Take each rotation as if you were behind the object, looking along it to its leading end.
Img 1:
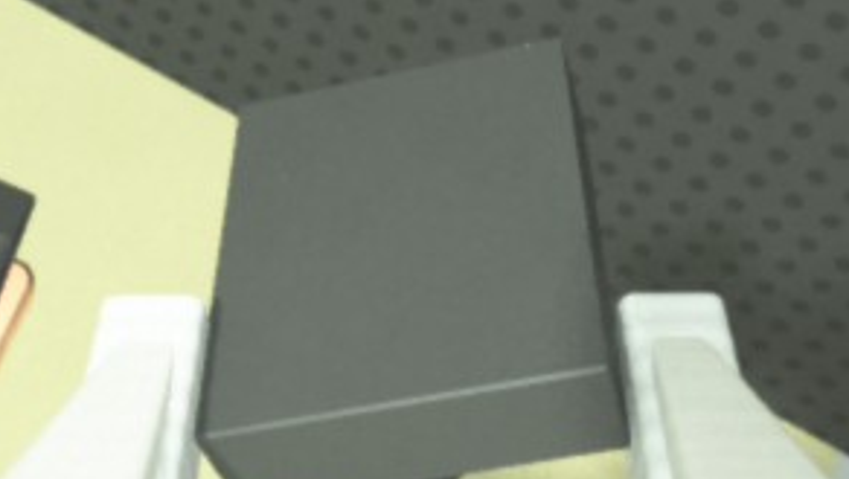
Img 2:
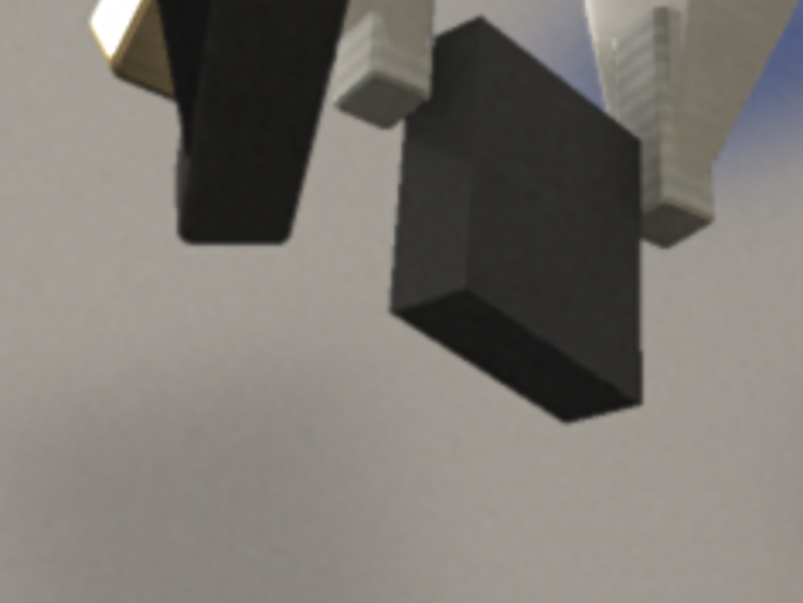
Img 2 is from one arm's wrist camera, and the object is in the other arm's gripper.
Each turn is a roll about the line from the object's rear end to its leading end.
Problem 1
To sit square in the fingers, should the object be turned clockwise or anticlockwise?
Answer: Clockwise
